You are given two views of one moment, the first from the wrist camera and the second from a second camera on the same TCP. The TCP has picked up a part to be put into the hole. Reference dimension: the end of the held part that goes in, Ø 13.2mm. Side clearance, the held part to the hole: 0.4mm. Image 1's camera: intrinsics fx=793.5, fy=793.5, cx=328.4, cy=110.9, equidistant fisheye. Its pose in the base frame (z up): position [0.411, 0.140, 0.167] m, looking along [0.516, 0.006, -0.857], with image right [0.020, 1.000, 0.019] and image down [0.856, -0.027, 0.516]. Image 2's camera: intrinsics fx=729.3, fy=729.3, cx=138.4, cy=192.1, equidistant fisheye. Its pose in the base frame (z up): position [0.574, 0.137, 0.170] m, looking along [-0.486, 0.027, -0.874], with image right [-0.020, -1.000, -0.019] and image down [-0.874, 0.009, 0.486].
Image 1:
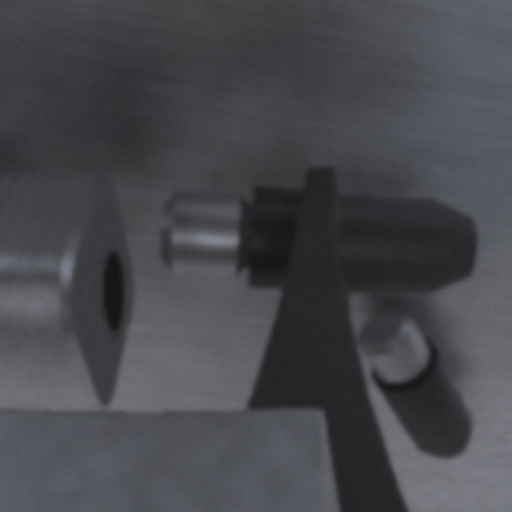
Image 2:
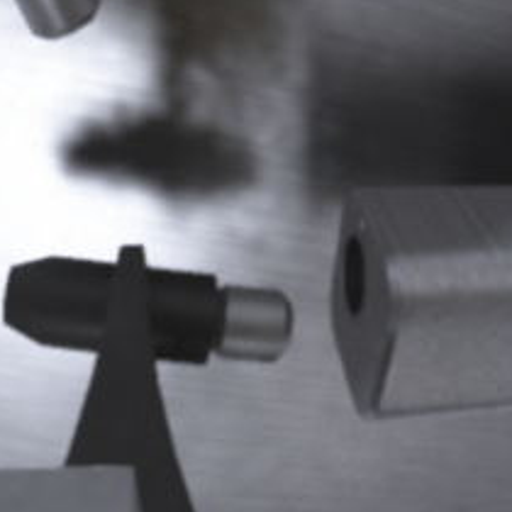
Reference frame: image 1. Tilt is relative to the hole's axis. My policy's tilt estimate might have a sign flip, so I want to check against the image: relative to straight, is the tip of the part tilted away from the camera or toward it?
The tip is tilted toward the camera.
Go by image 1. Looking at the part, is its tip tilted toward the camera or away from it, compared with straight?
toward
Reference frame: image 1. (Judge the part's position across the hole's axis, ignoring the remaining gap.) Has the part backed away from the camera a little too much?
No
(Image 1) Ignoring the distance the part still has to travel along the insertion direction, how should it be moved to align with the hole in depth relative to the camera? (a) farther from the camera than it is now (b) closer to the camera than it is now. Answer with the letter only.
a
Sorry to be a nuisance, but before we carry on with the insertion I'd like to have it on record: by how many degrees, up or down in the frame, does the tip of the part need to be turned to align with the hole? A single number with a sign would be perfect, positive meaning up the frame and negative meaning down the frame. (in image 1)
-4°
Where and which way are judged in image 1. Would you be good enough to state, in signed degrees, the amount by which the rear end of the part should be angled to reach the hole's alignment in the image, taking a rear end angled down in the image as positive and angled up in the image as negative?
-4°
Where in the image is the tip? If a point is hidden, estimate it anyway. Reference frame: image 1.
x=163, y=230
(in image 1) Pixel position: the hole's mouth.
x=113, y=291
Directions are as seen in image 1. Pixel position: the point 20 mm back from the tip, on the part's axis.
x=288, y=239
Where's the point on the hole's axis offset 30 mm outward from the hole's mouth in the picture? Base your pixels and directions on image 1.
x=290, y=290
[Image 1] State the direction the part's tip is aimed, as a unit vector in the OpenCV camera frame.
[-0.99, -0.07, -0.10]
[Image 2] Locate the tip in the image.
x=286, y=327
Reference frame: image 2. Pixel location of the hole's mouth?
x=354, y=275
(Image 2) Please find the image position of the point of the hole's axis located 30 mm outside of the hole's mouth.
x=177, y=278
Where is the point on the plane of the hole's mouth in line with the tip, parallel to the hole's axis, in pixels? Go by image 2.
x=342, y=326
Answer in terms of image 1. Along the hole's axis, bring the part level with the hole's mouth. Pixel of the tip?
x=101, y=230
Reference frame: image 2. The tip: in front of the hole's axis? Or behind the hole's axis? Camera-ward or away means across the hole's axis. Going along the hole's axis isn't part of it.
behind
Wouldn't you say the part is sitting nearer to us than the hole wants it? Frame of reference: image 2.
No
